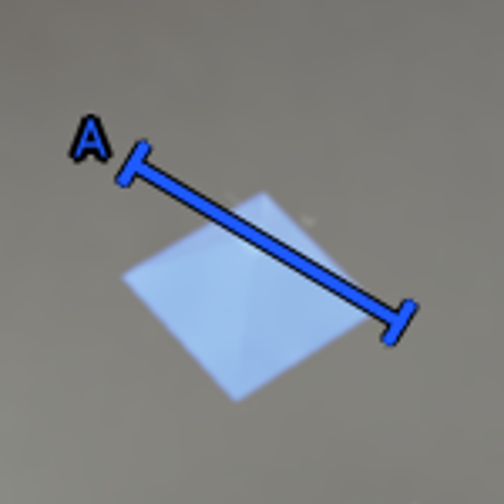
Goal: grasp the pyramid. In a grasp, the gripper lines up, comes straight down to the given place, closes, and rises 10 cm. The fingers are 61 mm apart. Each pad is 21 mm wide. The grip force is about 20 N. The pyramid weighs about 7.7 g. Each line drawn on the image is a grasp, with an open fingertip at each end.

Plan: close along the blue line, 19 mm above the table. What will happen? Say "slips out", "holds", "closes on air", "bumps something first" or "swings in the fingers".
closes on air
